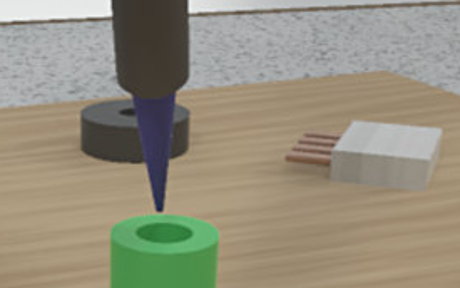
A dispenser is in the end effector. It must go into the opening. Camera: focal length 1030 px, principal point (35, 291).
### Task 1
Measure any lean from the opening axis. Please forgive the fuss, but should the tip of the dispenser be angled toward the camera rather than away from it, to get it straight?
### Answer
Yes
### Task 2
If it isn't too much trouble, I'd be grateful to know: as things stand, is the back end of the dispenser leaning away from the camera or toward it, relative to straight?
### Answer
Toward
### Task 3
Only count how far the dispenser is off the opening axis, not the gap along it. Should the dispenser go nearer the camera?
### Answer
Yes
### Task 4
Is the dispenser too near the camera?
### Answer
No
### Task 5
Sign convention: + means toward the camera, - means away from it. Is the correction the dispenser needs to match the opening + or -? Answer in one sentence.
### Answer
The correction is +.
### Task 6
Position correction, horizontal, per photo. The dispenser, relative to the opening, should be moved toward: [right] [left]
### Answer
Right
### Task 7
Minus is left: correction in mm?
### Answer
0.9 mm
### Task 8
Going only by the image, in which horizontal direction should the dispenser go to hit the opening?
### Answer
Rightward
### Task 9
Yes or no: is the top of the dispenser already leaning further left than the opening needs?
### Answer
yes
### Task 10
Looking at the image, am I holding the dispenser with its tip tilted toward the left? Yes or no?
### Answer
No
